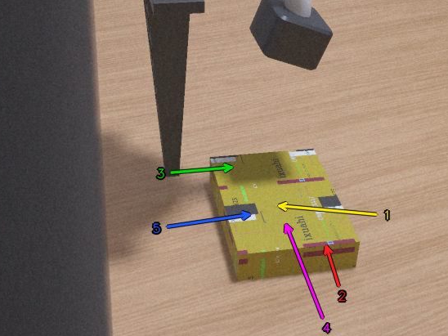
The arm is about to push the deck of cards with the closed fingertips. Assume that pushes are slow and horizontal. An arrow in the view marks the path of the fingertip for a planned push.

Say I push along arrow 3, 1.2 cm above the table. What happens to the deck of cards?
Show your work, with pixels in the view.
The push goes from [171, 172] to [231, 167].
In the view, it goes mostly right.
The center of mass is at [278, 209].
The push's line passes above the center of mass.
Pushing right, above the center of mass, turns it clockwise.
Answer: It slides, and turns clockwise by about 15° (seen from above).
